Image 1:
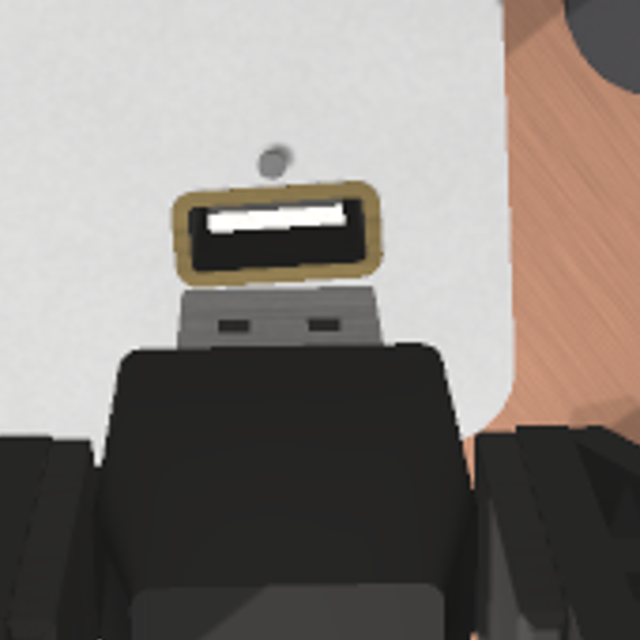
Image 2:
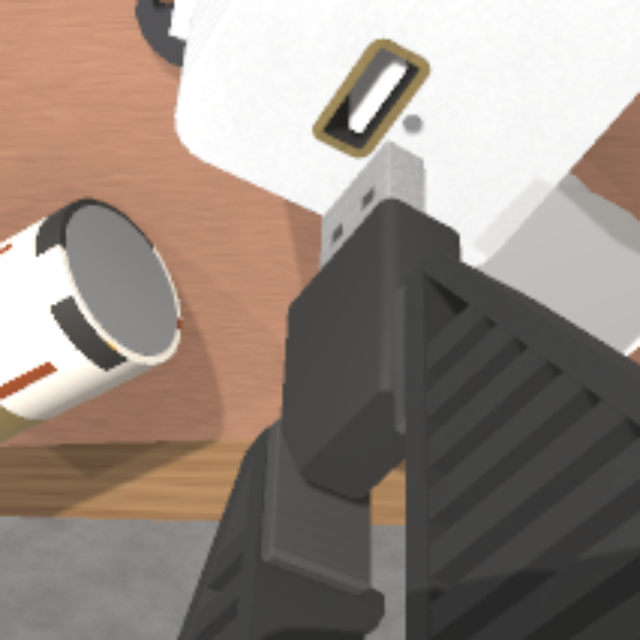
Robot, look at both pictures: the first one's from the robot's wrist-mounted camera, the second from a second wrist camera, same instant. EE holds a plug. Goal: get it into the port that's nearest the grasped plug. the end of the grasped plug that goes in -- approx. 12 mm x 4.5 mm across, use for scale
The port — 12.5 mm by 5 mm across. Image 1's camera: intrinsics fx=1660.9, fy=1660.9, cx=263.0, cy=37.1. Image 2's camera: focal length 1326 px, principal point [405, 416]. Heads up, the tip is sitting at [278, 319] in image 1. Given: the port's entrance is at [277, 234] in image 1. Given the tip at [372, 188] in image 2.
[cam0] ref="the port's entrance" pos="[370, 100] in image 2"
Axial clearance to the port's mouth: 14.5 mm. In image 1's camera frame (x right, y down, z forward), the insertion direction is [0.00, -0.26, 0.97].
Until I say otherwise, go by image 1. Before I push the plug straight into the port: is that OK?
Not yet. Roll the plug 2.9 deg anticlockwise, as seen from its rear end. Then guide it straight in.
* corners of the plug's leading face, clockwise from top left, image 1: [181, 288], [374, 284], [374, 350], [184, 354]
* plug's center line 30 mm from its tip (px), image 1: [287, 605]
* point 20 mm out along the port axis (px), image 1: [279, 361]
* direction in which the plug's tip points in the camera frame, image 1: [0.00, -0.27, 0.96]
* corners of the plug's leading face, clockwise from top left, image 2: [387, 137], [425, 159], [357, 236], [321, 217]
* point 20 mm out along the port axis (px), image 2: [371, 224]
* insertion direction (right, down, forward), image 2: [-0.02, -0.75, 0.66]
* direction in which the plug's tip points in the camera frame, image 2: [-0.01, -0.75, 0.66]
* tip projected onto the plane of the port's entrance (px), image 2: [371, 101]
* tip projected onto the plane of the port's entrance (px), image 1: [277, 232]

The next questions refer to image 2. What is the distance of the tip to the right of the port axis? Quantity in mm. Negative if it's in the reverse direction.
0.1

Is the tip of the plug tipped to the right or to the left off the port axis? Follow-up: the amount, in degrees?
right, 0.5 deg
